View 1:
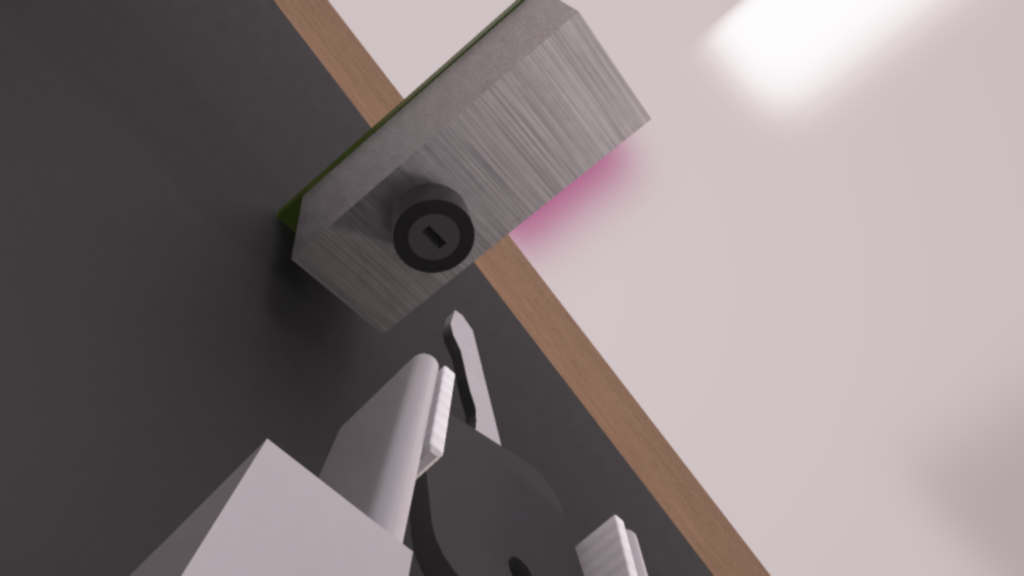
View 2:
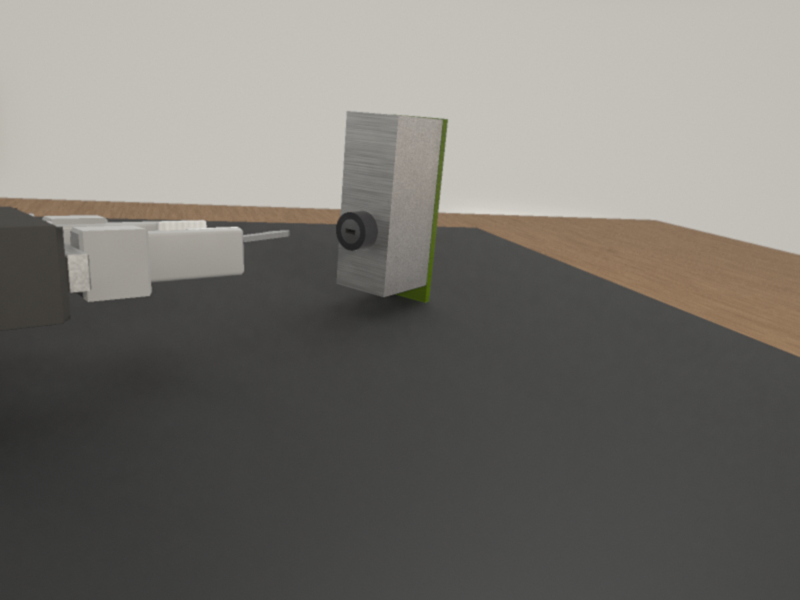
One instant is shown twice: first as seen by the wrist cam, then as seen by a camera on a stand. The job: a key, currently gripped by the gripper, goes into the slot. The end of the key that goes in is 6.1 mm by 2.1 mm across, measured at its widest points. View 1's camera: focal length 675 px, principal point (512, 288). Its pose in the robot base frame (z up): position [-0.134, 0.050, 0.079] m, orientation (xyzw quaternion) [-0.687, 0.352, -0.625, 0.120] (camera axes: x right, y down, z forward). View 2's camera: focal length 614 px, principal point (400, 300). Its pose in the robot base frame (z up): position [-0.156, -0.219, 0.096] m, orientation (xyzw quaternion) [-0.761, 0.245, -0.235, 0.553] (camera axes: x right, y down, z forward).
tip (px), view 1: (454, 316)
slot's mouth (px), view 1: (434, 237)
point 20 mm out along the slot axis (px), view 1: (442, 279)
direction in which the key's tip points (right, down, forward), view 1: [-0.19, -0.51, 0.84]
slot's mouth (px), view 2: (350, 231)
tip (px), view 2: (288, 232)
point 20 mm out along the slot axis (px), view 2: (322, 235)
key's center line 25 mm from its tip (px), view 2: (243, 238)
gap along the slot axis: 4.00 cm
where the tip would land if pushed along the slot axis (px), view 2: (346, 225)
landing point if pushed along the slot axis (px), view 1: (434, 223)
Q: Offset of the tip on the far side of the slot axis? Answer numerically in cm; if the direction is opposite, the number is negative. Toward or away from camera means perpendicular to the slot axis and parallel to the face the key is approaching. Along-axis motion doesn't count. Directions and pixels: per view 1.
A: -0.36
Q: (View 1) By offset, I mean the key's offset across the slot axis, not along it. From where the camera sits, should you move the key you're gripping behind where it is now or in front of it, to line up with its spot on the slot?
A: Behind
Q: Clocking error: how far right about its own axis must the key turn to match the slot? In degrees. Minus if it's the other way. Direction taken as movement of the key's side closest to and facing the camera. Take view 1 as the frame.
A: 6
